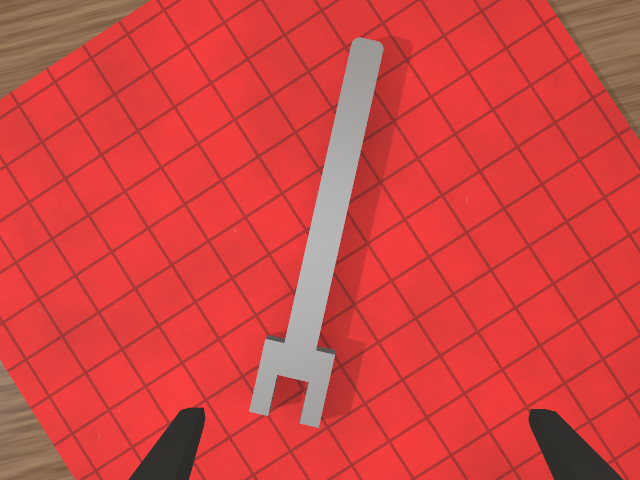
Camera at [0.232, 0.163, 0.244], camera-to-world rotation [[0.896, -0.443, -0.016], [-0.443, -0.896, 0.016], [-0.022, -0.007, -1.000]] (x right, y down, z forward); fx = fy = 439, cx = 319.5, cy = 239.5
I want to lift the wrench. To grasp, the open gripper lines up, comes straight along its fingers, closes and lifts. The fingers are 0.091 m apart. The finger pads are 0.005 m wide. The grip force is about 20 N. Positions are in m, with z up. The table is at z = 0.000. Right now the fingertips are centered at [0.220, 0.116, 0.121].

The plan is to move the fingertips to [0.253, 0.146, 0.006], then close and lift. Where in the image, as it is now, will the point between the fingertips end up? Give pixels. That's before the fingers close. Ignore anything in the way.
[378, 253]

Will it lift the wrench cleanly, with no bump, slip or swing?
Yes

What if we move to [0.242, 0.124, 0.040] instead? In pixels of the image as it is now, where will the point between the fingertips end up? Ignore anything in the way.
[385, 310]

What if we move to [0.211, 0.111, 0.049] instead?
[338, 369]

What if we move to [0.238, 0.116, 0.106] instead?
[410, 371]

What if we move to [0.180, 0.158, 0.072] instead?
[216, 311]
